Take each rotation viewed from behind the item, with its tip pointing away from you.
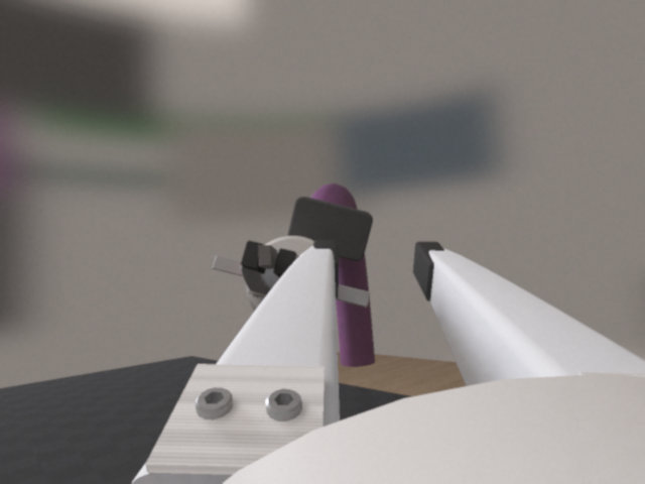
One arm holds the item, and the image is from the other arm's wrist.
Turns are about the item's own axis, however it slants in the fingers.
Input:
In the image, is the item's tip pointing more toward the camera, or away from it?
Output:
toward
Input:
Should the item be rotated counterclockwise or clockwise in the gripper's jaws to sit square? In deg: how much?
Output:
18° counterclockwise
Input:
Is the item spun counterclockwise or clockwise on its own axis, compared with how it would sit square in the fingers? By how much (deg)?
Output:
18° clockwise
